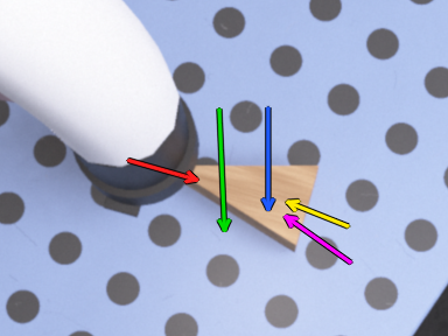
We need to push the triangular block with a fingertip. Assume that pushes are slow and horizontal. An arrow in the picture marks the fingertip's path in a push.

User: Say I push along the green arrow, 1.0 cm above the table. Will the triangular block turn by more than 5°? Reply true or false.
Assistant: true
